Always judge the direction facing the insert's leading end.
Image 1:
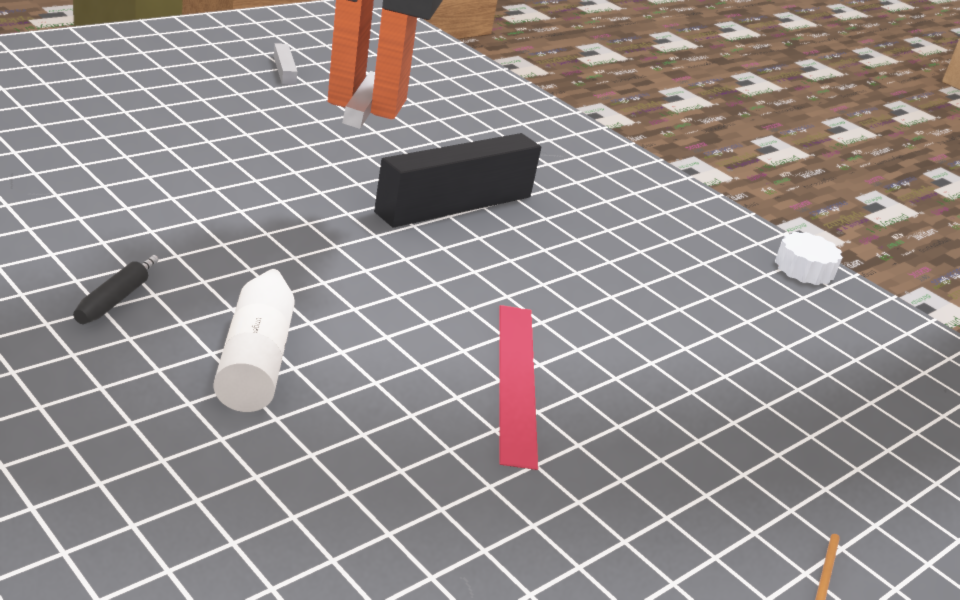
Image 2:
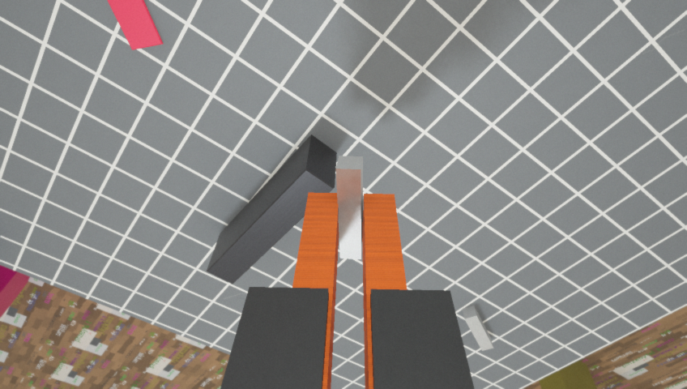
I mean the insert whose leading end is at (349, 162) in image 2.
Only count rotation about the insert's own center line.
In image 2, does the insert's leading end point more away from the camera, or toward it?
toward
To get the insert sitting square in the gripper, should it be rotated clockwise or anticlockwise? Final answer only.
anticlockwise
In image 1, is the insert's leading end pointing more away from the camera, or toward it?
toward
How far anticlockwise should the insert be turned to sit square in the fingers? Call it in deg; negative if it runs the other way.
5.2
